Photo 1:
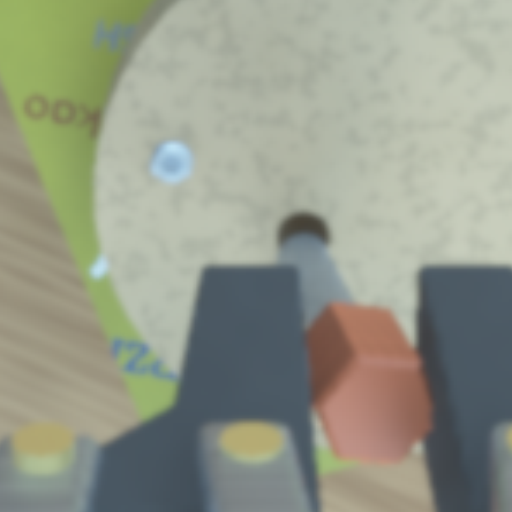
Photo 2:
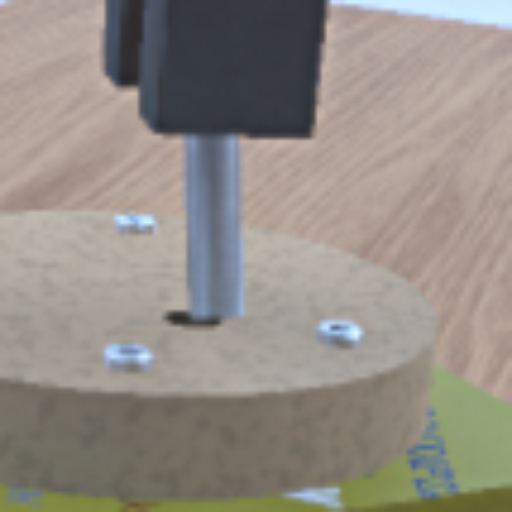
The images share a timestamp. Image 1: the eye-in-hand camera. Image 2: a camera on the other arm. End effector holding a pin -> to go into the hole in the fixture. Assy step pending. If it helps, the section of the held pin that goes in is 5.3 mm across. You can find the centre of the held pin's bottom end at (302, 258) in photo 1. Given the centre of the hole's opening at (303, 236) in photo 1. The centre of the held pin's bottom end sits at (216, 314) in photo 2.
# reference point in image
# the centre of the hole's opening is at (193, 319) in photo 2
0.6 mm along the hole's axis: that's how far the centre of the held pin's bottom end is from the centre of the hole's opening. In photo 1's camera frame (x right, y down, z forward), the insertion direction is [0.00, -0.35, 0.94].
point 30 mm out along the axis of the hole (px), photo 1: (318, 388)
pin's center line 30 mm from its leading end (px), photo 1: (367, 389)
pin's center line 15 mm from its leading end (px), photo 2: (212, 158)
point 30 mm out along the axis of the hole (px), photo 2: (217, 10)
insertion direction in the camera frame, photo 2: [-0.06, 0.87, 0.49]
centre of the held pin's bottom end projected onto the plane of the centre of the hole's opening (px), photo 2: (216, 319)
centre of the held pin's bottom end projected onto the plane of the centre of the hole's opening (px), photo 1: (302, 255)
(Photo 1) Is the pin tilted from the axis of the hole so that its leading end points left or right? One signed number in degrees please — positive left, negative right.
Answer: 9
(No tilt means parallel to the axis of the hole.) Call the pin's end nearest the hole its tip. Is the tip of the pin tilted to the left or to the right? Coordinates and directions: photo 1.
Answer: The tip is tilted to the left.
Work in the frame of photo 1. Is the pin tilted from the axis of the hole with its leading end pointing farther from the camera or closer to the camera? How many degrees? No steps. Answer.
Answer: farther, 3°
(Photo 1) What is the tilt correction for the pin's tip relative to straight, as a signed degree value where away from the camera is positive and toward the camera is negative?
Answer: -3°
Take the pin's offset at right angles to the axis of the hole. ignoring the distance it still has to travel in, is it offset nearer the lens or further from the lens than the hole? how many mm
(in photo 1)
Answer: further from the lens, 2.2 mm
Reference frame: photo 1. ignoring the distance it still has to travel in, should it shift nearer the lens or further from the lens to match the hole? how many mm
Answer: nearer the lens, 2.2 mm
